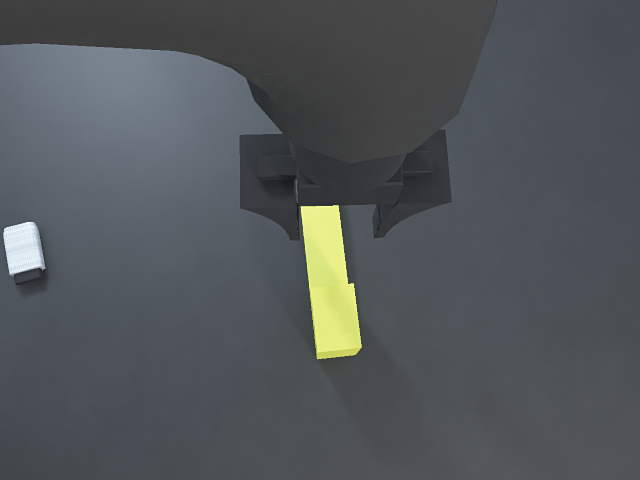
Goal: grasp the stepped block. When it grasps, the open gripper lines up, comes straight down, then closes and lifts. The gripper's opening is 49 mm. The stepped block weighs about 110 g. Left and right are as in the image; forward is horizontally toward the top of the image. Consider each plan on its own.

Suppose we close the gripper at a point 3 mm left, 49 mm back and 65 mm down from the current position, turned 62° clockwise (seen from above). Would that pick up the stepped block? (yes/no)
no

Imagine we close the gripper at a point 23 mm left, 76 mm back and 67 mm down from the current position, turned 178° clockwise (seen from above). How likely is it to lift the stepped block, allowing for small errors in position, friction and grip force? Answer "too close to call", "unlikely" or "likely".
unlikely

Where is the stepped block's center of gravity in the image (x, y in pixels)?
(331, 300)

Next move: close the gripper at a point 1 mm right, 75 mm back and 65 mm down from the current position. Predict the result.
It's held firmly, and lifts cleanly.

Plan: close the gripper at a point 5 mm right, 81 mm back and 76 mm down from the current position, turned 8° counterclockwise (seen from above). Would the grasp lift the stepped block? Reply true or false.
true

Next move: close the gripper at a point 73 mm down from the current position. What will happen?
The fingers miss it, and close on air.

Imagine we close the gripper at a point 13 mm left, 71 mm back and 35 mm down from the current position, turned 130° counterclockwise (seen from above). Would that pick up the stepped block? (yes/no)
no

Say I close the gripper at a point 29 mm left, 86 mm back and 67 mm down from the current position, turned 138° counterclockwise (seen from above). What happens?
The fingers miss it, and close on air.

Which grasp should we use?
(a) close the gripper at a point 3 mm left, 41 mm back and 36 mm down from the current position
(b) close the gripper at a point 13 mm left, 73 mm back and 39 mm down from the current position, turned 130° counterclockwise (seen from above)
(a)

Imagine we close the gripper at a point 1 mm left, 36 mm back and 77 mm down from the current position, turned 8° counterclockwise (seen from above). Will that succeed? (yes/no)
yes

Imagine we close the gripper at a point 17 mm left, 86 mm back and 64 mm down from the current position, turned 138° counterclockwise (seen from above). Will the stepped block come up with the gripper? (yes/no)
no

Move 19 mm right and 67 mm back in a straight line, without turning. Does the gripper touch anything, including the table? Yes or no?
No

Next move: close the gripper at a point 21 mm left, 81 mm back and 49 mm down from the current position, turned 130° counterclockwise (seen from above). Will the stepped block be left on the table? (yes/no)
yes

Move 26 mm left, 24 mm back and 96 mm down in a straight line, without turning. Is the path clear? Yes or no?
No
